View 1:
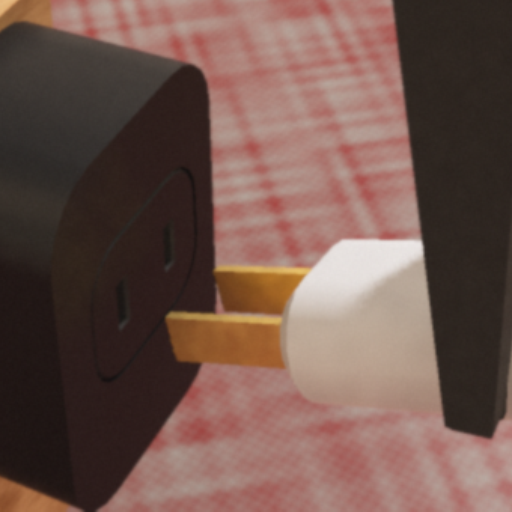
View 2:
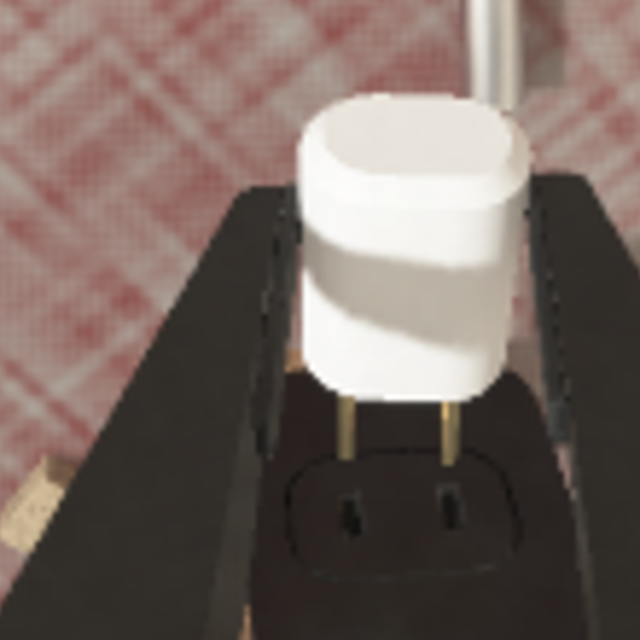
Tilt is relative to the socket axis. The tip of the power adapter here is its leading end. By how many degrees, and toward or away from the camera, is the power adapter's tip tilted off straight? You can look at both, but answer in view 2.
18 degrees, away from the camera.

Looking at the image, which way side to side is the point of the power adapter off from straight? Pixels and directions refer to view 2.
Left

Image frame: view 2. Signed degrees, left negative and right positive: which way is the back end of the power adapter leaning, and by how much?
+2°

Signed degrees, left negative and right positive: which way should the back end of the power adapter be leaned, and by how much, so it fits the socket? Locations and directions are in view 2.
-2°

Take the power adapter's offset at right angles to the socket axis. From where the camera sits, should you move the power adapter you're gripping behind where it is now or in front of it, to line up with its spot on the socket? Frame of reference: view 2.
In front

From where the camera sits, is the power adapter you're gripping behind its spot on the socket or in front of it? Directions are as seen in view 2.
Behind

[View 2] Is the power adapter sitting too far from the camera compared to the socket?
Yes

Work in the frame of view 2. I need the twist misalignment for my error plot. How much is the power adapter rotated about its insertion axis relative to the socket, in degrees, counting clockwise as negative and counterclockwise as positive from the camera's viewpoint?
-9°

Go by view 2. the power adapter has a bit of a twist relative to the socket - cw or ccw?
cw
